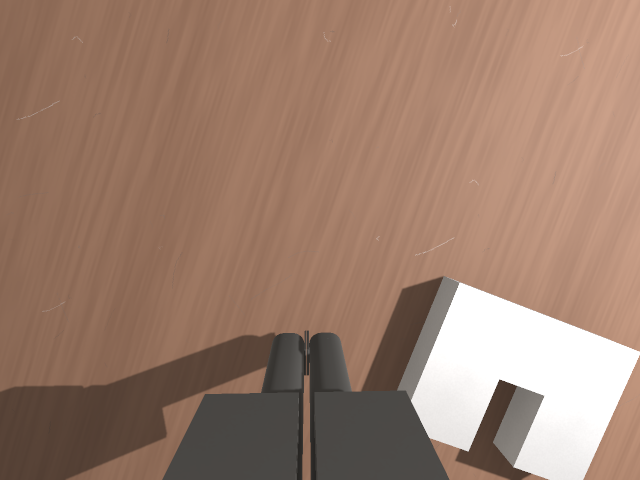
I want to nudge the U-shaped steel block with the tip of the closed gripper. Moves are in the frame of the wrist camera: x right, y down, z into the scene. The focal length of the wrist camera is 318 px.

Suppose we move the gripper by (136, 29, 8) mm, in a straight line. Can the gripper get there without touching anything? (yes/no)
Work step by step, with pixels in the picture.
Path of the gripper's tip: (306, 342) to (633, 405)
Height above the table: 10 mm to 10 mm
After 34 mm, a finger hits the U-shaped steel block at (426, 367).
Answer: no
